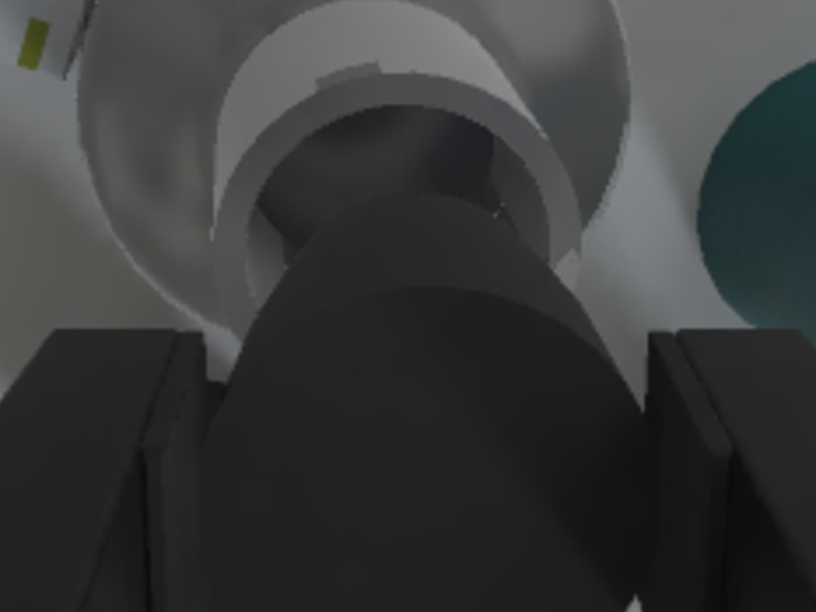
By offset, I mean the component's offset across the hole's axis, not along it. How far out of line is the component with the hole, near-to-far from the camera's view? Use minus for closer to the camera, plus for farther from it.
+2.1 mm
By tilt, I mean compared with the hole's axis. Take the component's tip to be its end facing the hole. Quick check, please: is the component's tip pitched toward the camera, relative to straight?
No
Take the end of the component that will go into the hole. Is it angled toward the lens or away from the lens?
Away from the lens
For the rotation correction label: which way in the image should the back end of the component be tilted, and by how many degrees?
Right, 4°
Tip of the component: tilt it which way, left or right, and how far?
4° to the left
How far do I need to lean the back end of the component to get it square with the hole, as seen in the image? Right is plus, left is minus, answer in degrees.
4°
